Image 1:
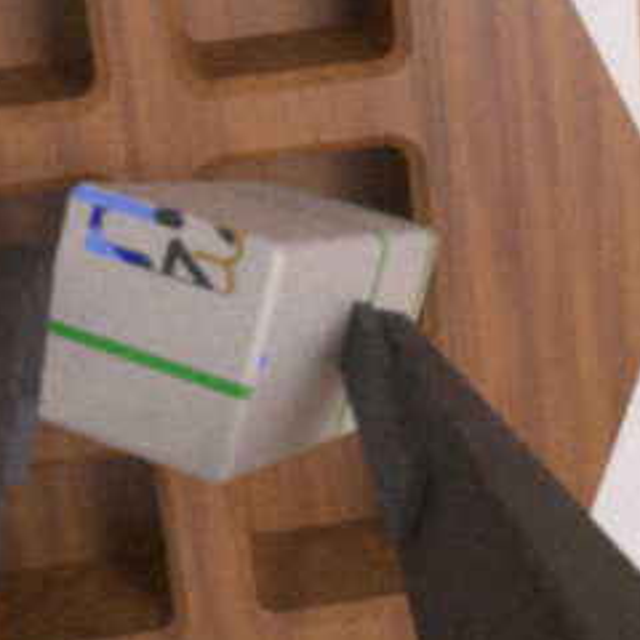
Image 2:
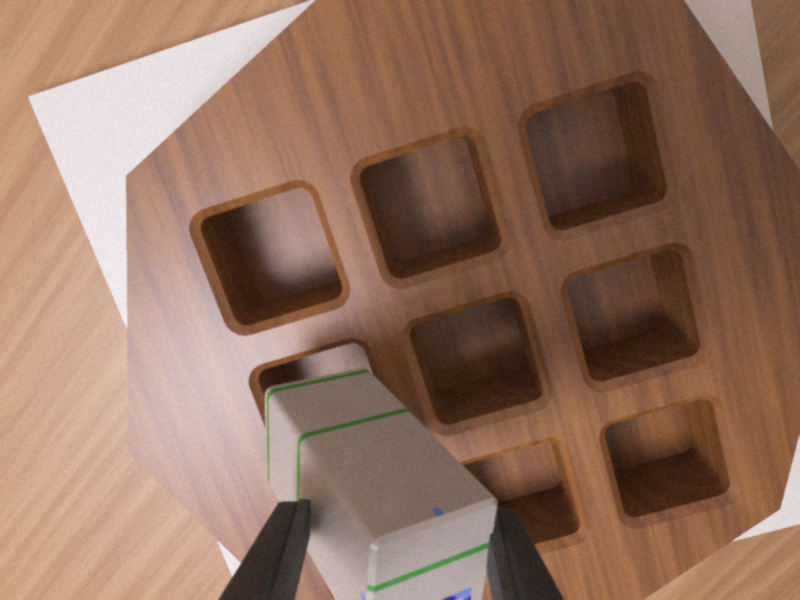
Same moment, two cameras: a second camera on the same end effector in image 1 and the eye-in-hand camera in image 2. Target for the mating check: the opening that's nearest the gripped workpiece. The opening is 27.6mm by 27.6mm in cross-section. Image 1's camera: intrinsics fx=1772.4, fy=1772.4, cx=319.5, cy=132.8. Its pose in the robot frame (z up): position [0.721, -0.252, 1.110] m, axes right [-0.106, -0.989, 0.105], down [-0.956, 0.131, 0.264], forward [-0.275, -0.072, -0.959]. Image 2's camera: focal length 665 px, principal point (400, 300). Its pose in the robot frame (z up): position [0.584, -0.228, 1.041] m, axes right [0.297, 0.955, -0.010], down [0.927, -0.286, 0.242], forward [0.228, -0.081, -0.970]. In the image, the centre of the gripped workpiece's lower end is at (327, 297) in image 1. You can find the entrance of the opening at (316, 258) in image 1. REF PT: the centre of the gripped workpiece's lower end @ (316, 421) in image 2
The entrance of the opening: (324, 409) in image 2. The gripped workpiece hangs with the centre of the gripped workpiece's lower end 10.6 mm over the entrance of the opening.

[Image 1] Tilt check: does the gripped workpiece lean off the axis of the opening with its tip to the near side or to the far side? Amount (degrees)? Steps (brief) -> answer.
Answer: Tip at (327, 297)
50 mm back along its center line: (149, 330)
If it were straight, that would be at (381, 473)
The difference has a component of 175.0 px to the near side
At about 9.13 px/mm, that's 175.0 / 9.13 = 19.2 mm
Its tail end leans asin(19.2 / 50) = 23° that way, so its tip points to the far side
Final answer: 23° to the far side
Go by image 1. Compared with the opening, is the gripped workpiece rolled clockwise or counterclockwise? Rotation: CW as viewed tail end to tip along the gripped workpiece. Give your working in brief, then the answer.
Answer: Across its tip, its midline runs from (305, 384) to (349, 210)
Matched to the opening, that would run from (333, 388) to (321, 206)
So it's rolled about 19° clockwise
Final answer: clockwise
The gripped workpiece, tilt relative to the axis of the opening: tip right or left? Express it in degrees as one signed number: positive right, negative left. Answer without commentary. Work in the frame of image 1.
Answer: 21
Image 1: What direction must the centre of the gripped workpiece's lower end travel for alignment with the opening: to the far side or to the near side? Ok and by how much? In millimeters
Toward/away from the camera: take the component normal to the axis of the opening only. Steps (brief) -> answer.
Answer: Image 1: tip at (327, 297), opening at (316, 258)
Image 2: tip at (316, 421), opening at (324, 409)
Let g be the gap along the axis, d the offset away from image 1's camera, and s the offset to the right in image 1
s ≈ -0.2 mm
In image 1 it looks 5.2 mm out along the axis: 0.35 g + 0.94 d = 5.2
In image 2 it looks 3.2 mm out along the axis: 0.41 g - 0.65 d + 0.64 s = 3.2
Solving: g = 10.6 mm, d = 1.6 mm
Final answer: 1.6 mm to the near side
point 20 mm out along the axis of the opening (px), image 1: (333, 312)
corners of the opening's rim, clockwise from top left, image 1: (200, 173), (409, 145), (427, 339), (226, 367)
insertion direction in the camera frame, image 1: [-0.11, -0.26, 0.96]
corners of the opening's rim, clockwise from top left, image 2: (252, 374), (360, 342), (394, 443), (290, 472)
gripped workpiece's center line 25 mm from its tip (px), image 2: (365, 486)
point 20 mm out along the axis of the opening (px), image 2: (313, 446)
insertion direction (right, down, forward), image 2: [0.01, -0.24, 0.97]
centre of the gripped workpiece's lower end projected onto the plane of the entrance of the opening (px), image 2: (322, 403)
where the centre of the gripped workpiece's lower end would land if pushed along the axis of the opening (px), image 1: (318, 269)
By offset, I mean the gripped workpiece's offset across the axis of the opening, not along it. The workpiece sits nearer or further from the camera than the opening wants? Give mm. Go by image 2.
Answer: Nearer, 1.3 mm.
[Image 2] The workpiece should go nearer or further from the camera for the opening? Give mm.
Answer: Further, 1.3 mm.
